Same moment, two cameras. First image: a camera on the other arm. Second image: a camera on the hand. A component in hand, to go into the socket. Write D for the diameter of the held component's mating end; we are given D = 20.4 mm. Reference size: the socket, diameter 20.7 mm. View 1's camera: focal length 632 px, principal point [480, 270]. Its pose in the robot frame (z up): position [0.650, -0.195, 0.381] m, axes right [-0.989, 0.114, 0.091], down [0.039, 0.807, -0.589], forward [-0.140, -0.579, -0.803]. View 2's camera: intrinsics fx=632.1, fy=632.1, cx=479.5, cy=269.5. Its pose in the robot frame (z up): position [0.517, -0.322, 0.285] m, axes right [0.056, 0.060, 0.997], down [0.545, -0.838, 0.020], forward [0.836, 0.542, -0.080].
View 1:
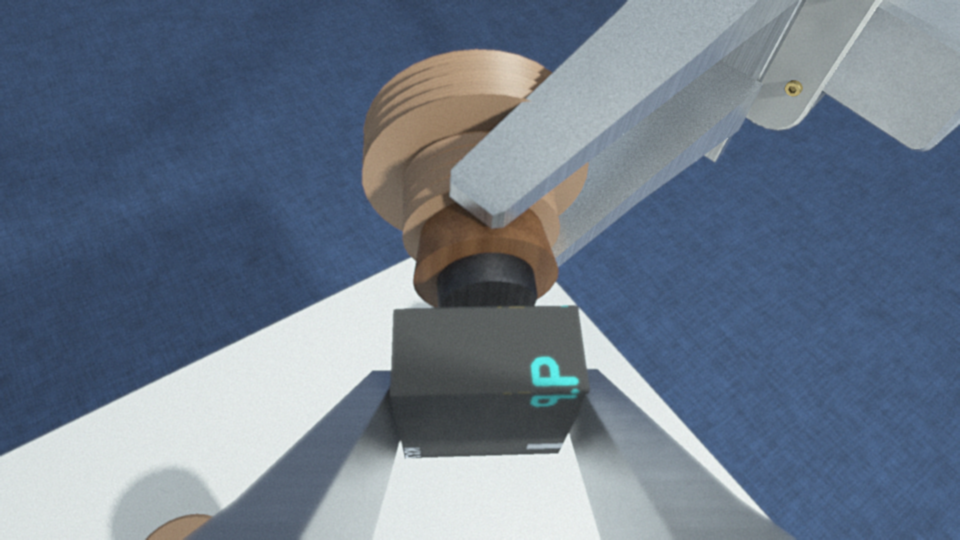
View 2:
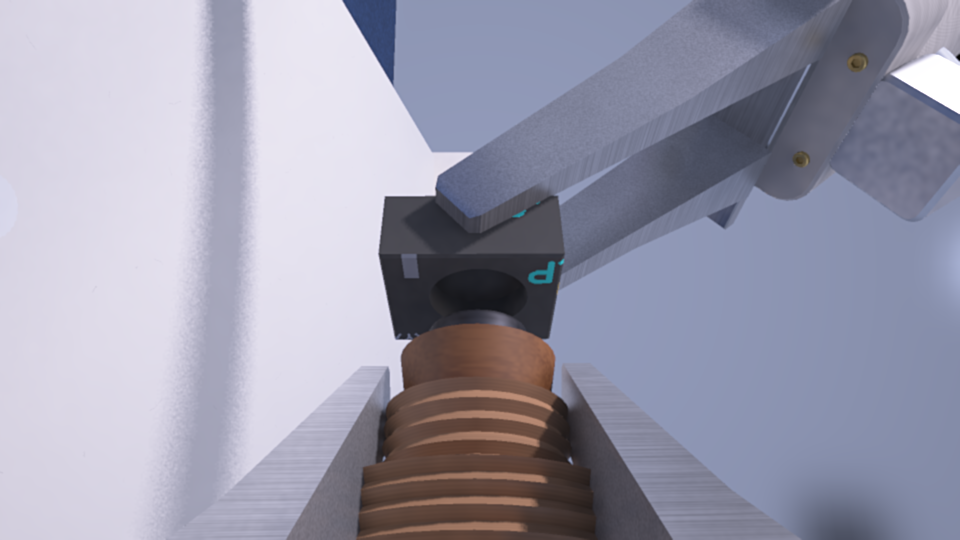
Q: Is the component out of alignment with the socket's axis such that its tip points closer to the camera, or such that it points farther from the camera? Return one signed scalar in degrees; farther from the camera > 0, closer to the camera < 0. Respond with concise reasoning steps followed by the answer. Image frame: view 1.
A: Tip at [488, 306]
30 mm back along its center line: [477, 191]
If it were straight, that would be at [482, 190]
The difference has a component of 1.2 px farther from the camera
At about 2.78 px/mm, that's 1.2 / 2.78 = 0.4 mm
Its rear end leans asin(0.4 / 30) = 1° that way, so its tip points closer to the camera
=> -1
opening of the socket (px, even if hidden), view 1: [490, 345]
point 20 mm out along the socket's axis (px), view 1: [485, 259]
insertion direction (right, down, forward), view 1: [0.04, 0.85, -0.53]
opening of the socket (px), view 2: [478, 298]
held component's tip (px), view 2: [478, 334]
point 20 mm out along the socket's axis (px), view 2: [479, 384]
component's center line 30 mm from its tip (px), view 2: [476, 484]
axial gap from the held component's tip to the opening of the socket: 8.9 mm
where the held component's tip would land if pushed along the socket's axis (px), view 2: [477, 298]
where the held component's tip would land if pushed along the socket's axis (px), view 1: [490, 346]
